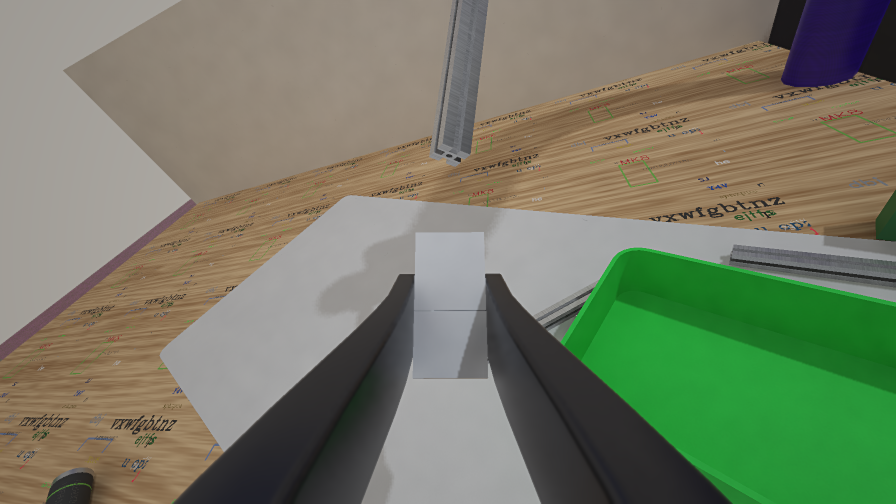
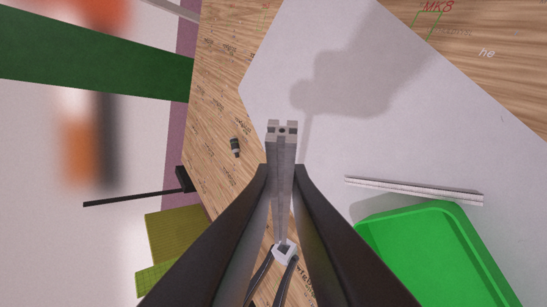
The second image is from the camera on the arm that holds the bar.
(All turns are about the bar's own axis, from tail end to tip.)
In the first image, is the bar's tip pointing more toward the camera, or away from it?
toward
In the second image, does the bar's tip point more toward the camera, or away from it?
away
